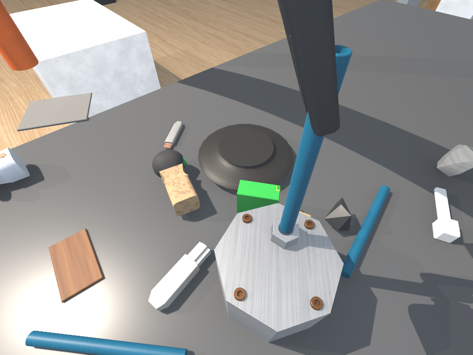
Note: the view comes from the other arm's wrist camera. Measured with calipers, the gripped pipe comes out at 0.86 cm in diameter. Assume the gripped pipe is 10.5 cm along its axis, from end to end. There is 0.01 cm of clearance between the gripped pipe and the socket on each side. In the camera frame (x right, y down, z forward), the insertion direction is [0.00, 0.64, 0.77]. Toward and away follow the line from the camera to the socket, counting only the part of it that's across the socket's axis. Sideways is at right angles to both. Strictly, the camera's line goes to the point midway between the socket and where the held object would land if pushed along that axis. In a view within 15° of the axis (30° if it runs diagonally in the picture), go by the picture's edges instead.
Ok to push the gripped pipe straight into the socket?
No. Swing the gripped pipe's back end 2° closer to the camera, pivoting on its tip. Then guide it straight in.

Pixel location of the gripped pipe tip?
[286, 227]

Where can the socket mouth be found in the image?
[286, 228]

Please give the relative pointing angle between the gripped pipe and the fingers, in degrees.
22°

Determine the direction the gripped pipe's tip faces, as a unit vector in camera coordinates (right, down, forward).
[0.00, 0.67, 0.74]

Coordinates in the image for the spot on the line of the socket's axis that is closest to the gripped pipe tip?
[286, 227]

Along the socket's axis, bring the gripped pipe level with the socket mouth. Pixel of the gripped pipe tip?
[286, 228]

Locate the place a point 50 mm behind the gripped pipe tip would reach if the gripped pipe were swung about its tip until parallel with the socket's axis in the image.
[303, 176]

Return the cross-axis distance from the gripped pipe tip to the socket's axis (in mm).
0.1 mm

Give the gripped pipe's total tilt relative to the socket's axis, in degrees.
2°
